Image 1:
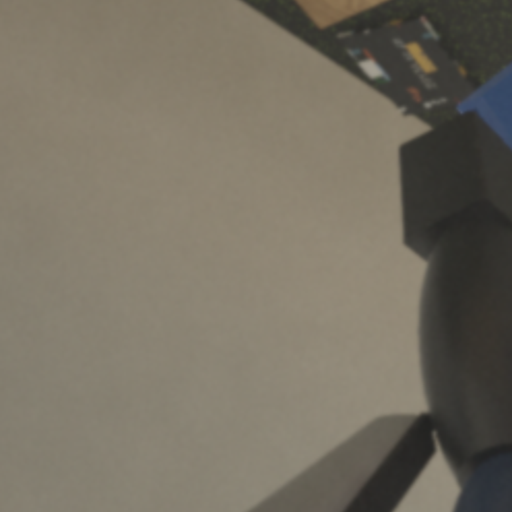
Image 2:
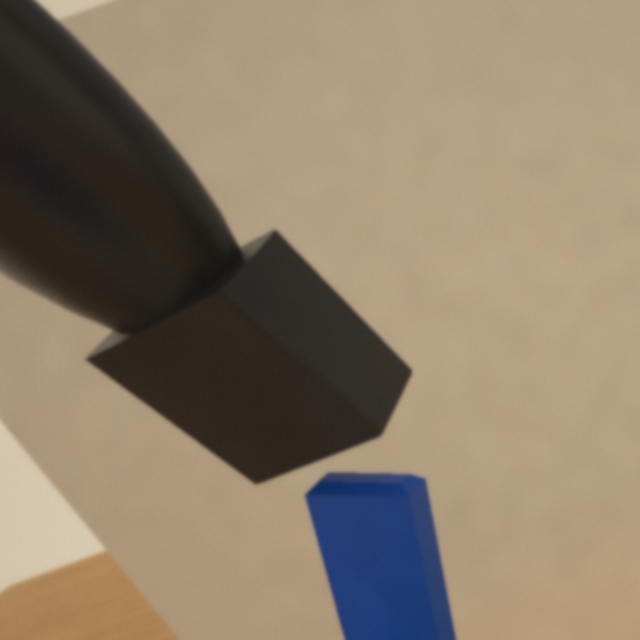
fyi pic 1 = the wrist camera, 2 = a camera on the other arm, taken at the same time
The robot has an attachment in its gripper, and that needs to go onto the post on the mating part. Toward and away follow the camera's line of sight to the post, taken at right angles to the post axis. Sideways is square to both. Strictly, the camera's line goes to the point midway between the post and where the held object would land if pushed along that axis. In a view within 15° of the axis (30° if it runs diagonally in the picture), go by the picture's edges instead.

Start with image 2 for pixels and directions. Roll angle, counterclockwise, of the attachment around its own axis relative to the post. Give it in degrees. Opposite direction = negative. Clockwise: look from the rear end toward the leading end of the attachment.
-3.4

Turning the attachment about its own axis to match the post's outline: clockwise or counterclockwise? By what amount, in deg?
3.4° counterclockwise

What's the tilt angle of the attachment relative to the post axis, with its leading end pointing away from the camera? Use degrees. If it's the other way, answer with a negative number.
3.4

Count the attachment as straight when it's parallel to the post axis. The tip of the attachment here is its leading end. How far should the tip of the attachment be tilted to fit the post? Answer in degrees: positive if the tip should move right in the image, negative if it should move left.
-31.7°

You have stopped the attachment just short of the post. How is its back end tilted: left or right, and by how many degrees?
Left, 31.7°
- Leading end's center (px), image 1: (475, 165)
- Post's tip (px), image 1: (488, 137)
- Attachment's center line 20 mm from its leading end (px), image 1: (491, 278)
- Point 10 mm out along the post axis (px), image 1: (449, 172)
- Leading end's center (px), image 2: (336, 428)
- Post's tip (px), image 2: (364, 477)
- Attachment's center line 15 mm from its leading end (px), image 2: (199, 308)
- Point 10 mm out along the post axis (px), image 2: (342, 383)
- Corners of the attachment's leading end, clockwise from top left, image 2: (297, 419), (416, 369), (383, 437), (254, 488)
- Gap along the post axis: 5.4 mm
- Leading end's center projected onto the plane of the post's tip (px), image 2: (348, 477)
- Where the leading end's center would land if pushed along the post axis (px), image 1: (495, 147)
